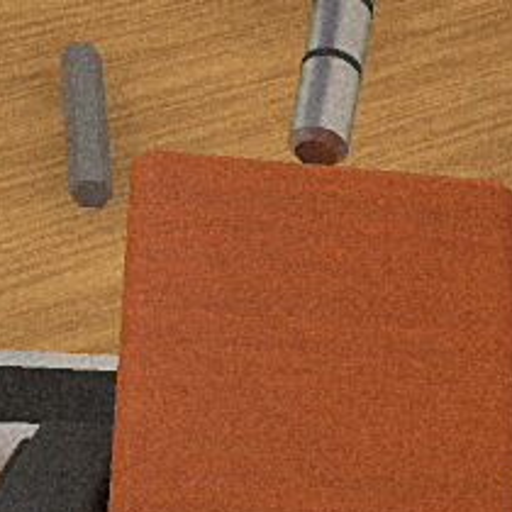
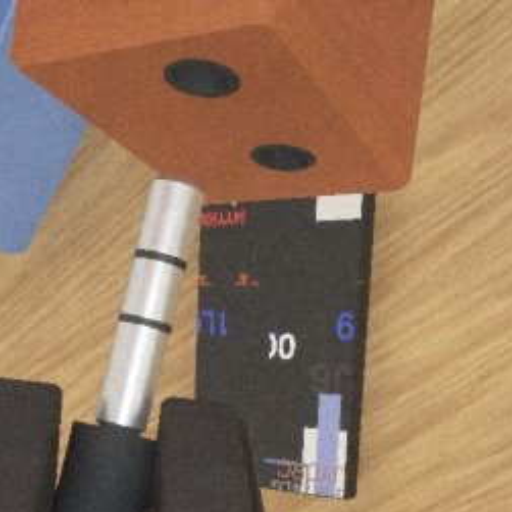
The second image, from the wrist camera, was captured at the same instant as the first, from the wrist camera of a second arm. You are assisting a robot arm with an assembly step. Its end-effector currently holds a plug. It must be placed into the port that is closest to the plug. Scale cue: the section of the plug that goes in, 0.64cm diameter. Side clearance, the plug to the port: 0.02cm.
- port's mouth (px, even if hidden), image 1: (275, 210)
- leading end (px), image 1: (316, 154)
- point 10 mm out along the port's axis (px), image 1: (278, 115)
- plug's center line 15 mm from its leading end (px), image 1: (339, 28)
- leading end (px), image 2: (180, 181)
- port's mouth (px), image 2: (201, 78)
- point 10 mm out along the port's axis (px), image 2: (189, 168)
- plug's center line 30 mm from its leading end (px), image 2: (118, 431)
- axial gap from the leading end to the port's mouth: 9 mm
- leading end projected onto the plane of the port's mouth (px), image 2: (190, 102)
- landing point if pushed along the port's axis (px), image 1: (313, 239)
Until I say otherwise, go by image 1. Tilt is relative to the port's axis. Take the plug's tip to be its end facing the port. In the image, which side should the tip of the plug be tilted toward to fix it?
Right
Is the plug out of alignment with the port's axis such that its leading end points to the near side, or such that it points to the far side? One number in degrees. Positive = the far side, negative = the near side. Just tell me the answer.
-2
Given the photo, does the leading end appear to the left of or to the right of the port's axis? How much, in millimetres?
right, 4 mm
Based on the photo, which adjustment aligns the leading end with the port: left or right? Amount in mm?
left, 4 mm
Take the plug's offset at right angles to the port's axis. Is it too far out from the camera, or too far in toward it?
Too far out from the camera, 5 mm.
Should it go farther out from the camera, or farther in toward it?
Farther in toward the camera, 5 mm.
